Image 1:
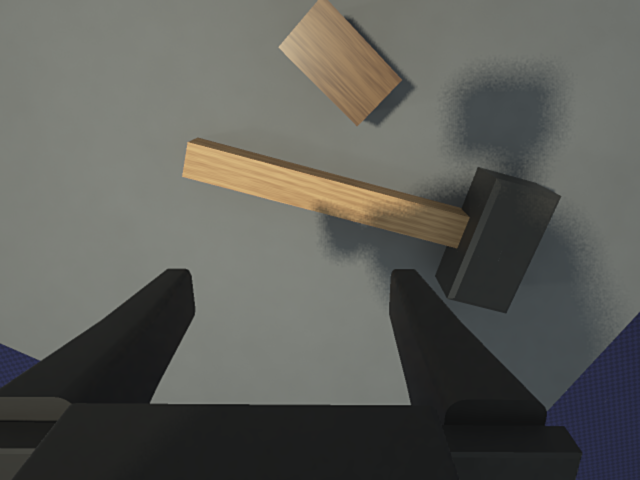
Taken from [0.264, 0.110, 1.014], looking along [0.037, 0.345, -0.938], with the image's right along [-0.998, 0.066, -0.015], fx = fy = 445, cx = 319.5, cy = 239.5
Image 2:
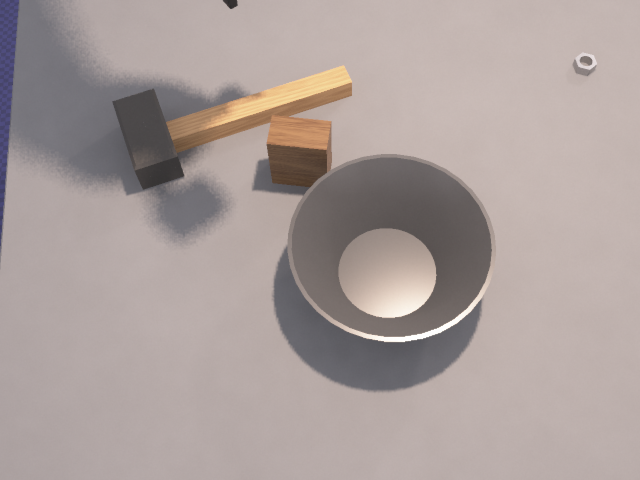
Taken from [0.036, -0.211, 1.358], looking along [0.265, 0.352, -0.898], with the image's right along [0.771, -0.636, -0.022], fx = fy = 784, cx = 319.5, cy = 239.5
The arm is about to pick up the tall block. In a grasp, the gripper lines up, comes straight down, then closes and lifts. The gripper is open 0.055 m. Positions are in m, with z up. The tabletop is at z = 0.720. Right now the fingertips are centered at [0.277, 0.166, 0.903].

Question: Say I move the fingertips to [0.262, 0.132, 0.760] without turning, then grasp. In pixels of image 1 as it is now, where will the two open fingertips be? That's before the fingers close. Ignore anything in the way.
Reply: [283, 118] and [383, 118]

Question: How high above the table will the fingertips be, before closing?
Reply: 0.040 m

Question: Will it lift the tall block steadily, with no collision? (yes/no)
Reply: no

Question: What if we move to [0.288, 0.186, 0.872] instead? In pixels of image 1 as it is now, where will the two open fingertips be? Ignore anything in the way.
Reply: [196, 305] and [347, 305]

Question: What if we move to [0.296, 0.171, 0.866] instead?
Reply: [172, 262] and [323, 262]
